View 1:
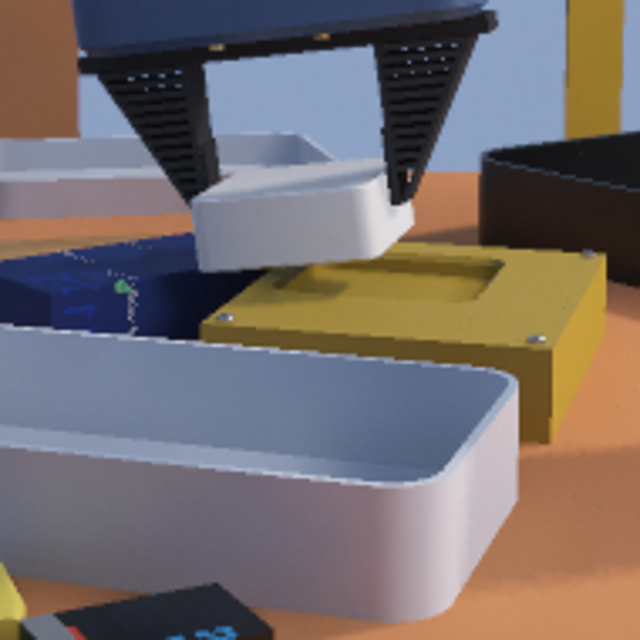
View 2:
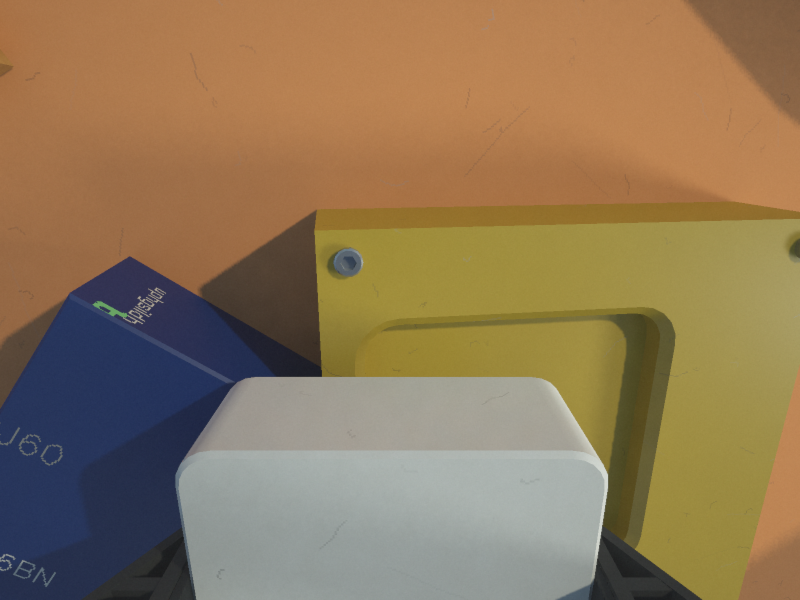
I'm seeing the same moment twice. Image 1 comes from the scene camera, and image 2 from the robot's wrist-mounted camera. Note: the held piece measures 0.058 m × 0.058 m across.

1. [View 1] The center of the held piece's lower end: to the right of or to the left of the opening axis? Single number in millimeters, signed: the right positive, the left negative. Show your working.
Leading end at [309, 247], opening at [392, 274]
Gap along the axis ≈ 7.7 mm
Pushed straight in, it lands at [309, 271]
Its miss has a component of 82.7 px to the left
Scale that way ≈ 3.15 px/mm
Offset = 82.7 / 3.15 = 26.3 mm
So: -26.3
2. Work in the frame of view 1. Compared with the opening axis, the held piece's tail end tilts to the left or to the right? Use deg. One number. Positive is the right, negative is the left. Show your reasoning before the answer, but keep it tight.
Leading end at [309, 247]
20 mm back along its center line: [301, 185]
If it were straight, that would be at [310, 185]
The difference has a component of 8.5 px to the left
At about 3.16 px/mm, that's 8.5 / 3.16 = 2.7 mm
Its tail end leans asin(2.7 / 20) = 8° that way, so its leading end points to the right
So: -8
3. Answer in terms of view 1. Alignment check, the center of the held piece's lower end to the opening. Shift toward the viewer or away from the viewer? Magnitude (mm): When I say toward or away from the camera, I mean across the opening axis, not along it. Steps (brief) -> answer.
View 1: leading end at [309, 247], opening at [392, 274]
View 2: leading end at [394, 513], opening at [513, 459]
Let g be the gap along the axis, d the offset away from view 1's camera, and s the offset to the right in view 1
s ≈ -26.3 mm
In view 1 it looks 7.9 mm out along the axis: 0.97 g + 0.22 d = 7.9
In view 2 it looks -2.0 mm out along the axis: 0.65 g - 0.74 d + 0.2 s = -2.0
Solving: g = 7.6 mm, d = 2.3 mm
So: 2.3 mm toward
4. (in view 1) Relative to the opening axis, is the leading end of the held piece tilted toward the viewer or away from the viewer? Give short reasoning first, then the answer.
If it were straight, the held piece would be seen about 78° from end-on
It's seen about 80° from end-on
Its tail end leans 80 - 78 = 2° away from the viewer, so its leading end points toward the viewer
So: Toward
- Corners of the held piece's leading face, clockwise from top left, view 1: [197, 273], [250, 236], [414, 223], [375, 260]
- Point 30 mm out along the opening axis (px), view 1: [393, 180]
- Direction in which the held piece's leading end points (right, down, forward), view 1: [0.12, 0.99, 0.08]
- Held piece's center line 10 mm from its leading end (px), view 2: [393, 555]
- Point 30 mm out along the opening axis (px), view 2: [582, 576]
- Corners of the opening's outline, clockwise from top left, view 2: [364, 330], [671, 315], [629, 559], [370, 589]
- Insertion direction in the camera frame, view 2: [-0.14, -0.30, 0.94]
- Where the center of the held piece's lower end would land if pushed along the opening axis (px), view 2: [389, 487]
